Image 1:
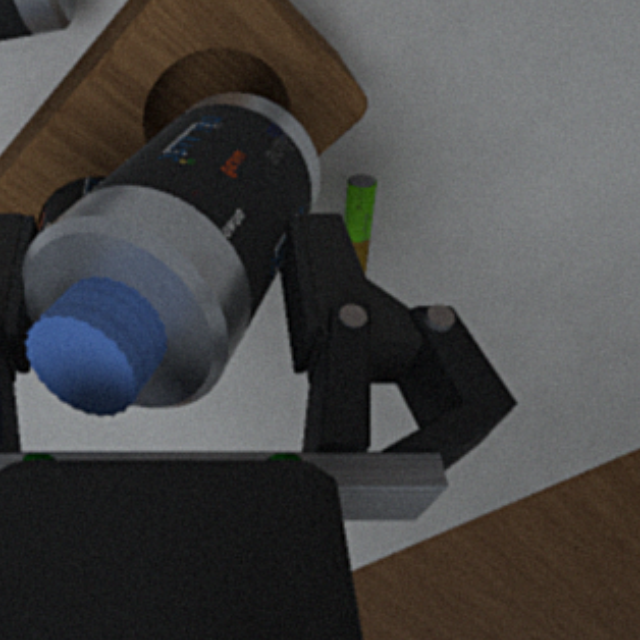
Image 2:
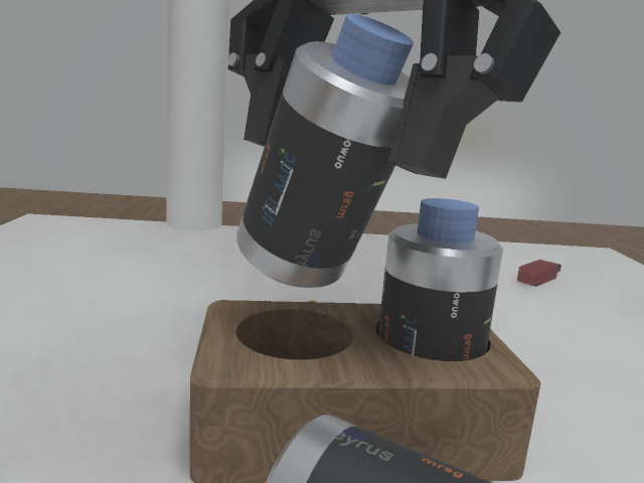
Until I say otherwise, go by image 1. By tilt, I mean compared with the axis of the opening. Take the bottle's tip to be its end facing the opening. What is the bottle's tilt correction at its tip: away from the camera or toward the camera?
The tip needs 8.6° toward the camera.
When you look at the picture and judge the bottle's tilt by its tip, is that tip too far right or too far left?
The tip is too far right.
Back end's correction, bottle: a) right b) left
a
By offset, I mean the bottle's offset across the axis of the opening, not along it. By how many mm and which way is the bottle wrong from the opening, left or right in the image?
4.5 mm right
